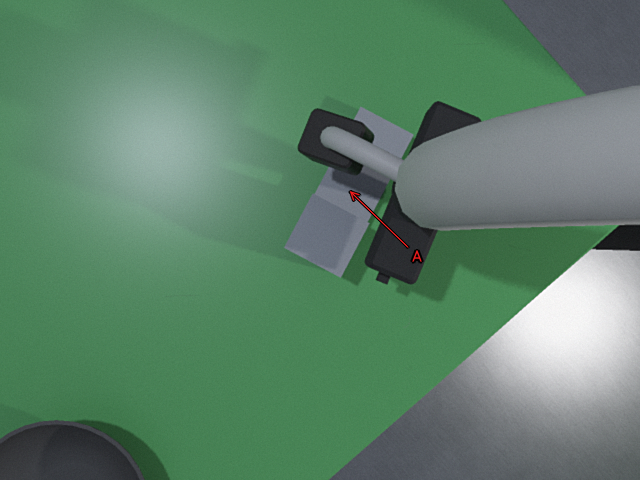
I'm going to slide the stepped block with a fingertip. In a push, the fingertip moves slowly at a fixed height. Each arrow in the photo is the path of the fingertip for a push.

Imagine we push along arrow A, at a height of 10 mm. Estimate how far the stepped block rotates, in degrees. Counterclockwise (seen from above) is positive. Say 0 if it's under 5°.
21
